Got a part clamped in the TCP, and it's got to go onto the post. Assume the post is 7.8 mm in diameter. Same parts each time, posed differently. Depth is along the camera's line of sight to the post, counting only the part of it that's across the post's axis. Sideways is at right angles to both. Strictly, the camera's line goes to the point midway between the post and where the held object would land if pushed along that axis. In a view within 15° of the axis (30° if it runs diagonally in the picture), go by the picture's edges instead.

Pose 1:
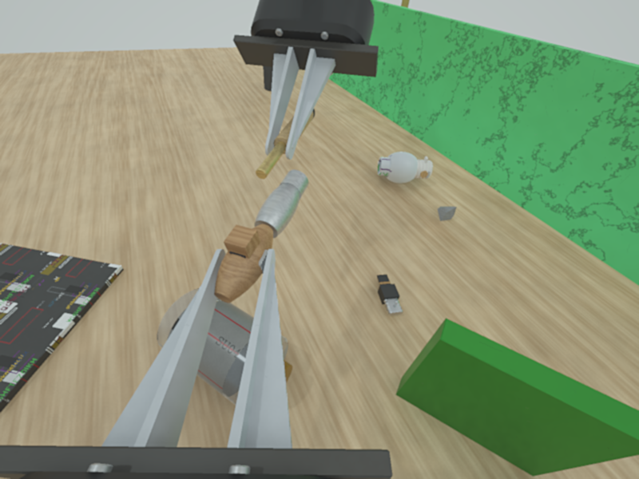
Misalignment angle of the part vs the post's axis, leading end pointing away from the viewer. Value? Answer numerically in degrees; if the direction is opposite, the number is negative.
-8
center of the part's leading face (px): [297, 179]
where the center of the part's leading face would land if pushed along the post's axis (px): [298, 177]
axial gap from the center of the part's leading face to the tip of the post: 1.7 mm

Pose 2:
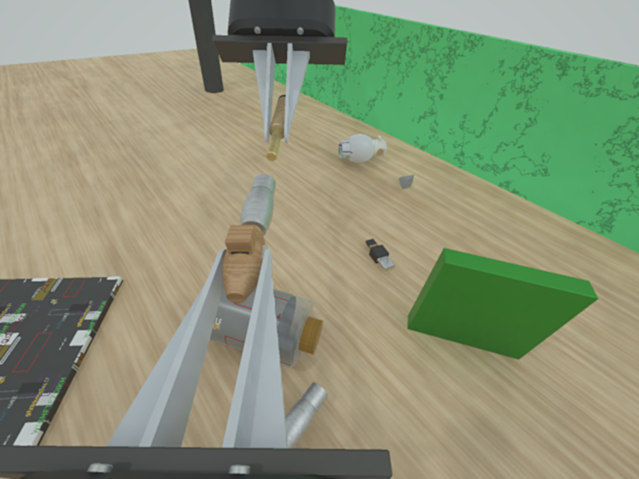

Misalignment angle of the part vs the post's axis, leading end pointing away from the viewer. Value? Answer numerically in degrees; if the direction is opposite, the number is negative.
0
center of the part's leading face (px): [264, 183]
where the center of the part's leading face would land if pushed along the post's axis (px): [271, 156]
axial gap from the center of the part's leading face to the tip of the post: 33.3 mm

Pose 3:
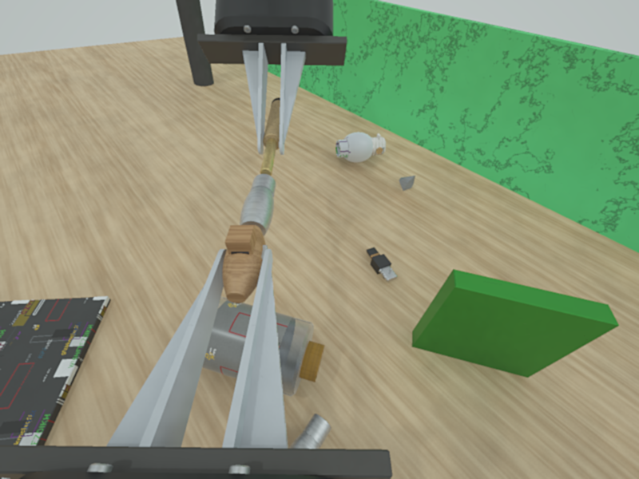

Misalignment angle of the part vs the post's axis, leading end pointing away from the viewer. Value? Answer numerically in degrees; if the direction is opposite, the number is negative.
2
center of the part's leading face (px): [264, 183]
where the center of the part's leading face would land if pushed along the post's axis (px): [266, 175]
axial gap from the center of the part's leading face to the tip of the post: 8.9 mm

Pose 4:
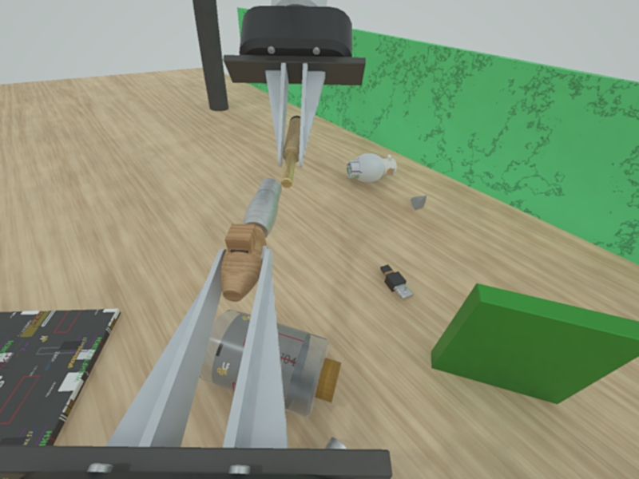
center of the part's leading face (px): [271, 187]
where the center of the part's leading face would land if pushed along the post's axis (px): [272, 183]
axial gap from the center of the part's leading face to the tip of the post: 5.4 mm

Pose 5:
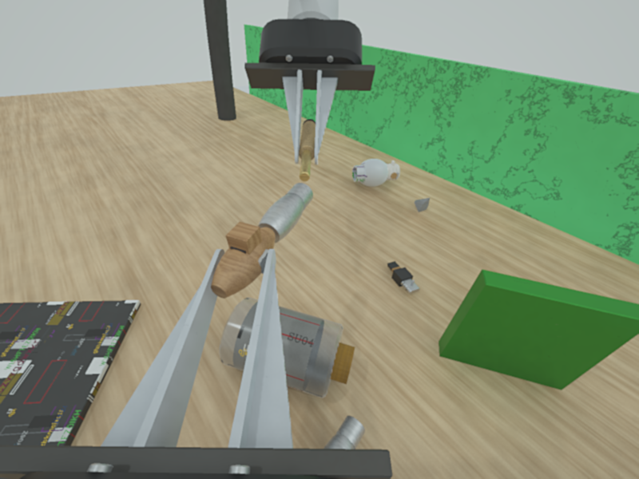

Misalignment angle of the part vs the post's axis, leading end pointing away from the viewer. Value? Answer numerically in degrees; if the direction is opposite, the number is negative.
-4
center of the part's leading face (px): [303, 192]
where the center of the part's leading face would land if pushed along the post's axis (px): [305, 172]
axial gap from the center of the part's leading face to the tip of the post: 26.8 mm

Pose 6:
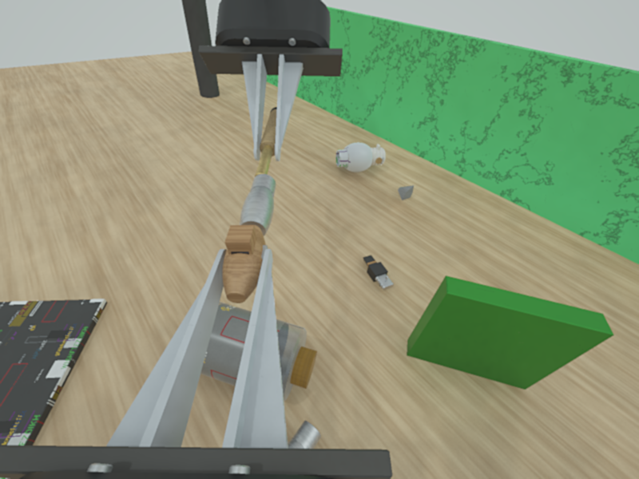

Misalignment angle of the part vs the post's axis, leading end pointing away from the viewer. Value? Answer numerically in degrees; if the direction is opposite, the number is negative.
0
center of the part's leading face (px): [264, 183]
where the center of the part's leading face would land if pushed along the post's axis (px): [266, 174]
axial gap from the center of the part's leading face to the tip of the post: 9.8 mm

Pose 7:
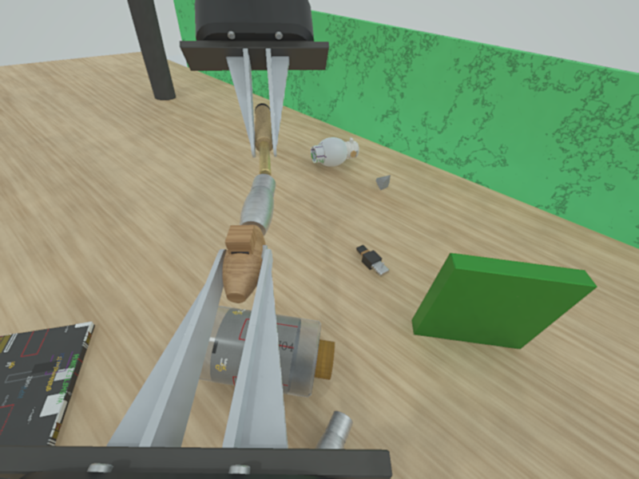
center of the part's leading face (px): [264, 183]
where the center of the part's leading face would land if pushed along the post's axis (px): [264, 176]
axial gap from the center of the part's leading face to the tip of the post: 8.6 mm

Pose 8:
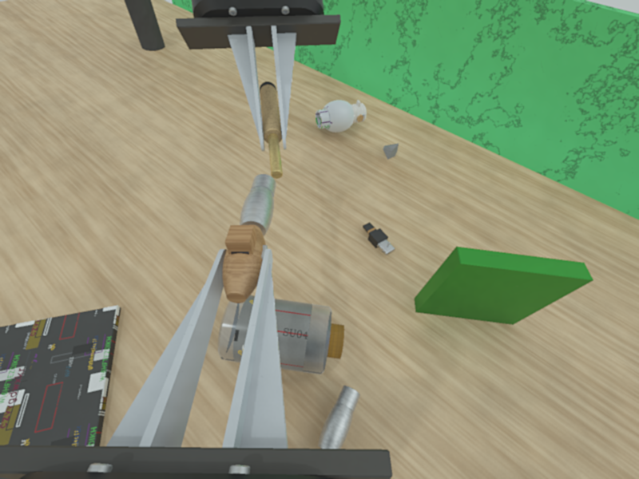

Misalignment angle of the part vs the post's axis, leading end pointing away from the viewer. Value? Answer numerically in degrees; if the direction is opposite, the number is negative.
10
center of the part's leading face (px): [264, 183]
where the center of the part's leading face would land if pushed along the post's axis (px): [264, 176]
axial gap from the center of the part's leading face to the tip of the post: 6.0 mm
